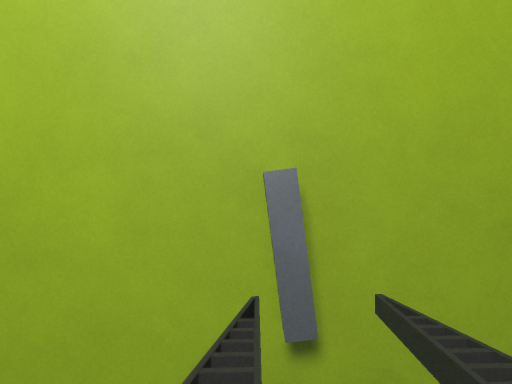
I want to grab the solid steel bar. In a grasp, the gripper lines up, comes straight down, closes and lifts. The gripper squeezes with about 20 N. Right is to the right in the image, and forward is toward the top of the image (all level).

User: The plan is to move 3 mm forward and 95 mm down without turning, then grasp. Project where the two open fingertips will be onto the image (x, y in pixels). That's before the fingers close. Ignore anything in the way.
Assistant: (257, 255) and (327, 254)

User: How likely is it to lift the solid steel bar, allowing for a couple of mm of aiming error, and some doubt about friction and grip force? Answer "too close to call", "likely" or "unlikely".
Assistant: too close to call
